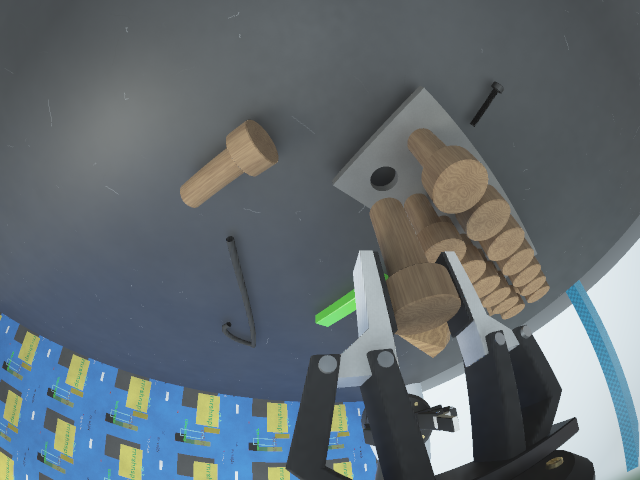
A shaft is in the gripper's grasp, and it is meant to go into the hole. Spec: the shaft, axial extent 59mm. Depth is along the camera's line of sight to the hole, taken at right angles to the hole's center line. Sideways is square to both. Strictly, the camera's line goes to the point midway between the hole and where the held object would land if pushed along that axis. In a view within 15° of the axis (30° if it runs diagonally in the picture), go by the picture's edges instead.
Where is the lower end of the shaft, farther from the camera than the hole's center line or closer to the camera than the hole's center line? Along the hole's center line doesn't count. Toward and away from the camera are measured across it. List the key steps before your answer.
Tip at x=385, y=209, hole at x=384, y=179
Gap along the axis ≈ 28.9 mm
Pushed straight in, it lands at x=372, y=178
Its miss has a component of 5.6 px closer to the camera
Scale that way ≈ 1.44 px/mm
Offset = 5.6 / 1.44 = 3.9 mm
So: Closer
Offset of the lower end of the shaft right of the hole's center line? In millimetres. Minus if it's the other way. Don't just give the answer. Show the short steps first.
Tip at x=385, y=209, hole at x=384, y=179
Gap along the axis ≈ 28.9 mm
Pushed straight in, it lands at x=372, y=178
Its miss has a component of 10.6 px left
Scale that way ≈ 1.72 px/mm
Offset = 10.6 / 1.72 = 6.2 mm
So: -6.2
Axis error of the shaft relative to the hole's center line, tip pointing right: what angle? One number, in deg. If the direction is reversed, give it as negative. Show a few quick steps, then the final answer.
Tip at x=385, y=209
50 mm back along its center line: x=417, y=296
If it were straight, that would be at x=417, y=296
The difference has a component of 0.0 px right
At about 2.77 px/mm, that's 0.0 / 2.77 = 0.0 mm
Its rear end leans asin(0.0 / 50) = 0° that way
So: 0
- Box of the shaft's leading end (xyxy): [372, 198, 397, 219]
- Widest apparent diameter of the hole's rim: 29 px
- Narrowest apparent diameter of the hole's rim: 24 px
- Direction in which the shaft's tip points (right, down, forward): [-0.07, -0.72, 0.69]
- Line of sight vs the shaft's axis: 41°
